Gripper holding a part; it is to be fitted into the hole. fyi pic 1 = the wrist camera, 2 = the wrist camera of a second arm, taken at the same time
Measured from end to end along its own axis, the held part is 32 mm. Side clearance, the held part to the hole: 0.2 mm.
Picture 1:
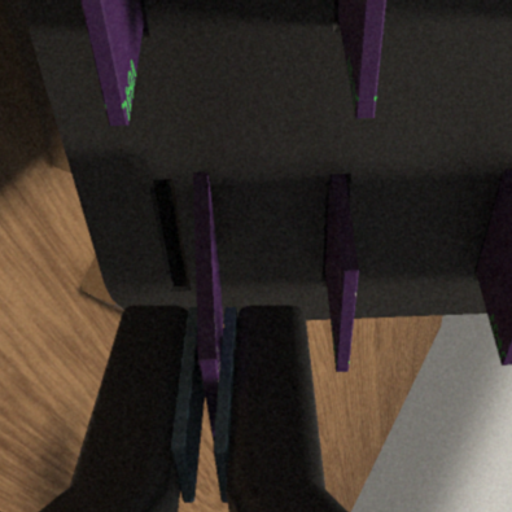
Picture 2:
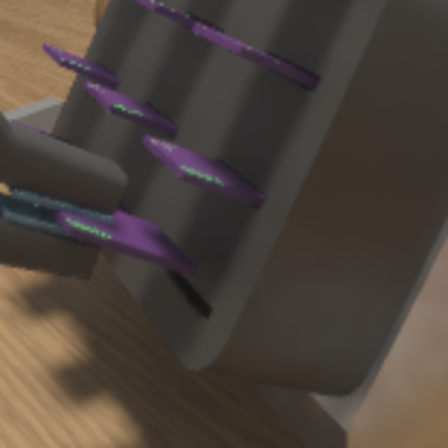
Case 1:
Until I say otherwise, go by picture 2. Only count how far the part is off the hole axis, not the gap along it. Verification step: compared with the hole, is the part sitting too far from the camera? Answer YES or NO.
YES

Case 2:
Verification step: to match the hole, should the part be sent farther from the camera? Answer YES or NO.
NO

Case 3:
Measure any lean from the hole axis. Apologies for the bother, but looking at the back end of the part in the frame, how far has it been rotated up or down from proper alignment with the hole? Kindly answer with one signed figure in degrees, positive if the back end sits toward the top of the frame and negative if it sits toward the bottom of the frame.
+2°

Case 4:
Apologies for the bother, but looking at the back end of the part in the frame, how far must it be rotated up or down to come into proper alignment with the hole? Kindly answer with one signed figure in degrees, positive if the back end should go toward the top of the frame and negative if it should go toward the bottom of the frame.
-2°

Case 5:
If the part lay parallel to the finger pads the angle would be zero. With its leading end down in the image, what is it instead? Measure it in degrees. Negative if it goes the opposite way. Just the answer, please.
6

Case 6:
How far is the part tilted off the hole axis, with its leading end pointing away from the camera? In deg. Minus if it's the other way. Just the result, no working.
4

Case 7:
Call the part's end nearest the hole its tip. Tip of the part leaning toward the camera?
No
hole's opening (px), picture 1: (171, 239)
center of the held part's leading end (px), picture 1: (207, 229)
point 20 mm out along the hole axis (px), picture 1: (163, 337)
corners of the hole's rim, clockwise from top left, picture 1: (152, 182), (169, 182), (187, 288), (172, 289)
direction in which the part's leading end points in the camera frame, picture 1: [-0.10, -0.80, 0.59]
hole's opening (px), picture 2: (186, 290)
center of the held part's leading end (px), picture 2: (175, 250)
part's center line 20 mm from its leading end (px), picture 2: (99, 223)
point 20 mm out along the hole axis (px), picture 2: (108, 268)
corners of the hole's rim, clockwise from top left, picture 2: (169, 262), (210, 310), (206, 320), (165, 272)
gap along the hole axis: 3.7 mm
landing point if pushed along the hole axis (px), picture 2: (188, 254)
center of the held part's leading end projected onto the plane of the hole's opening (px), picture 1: (208, 212)
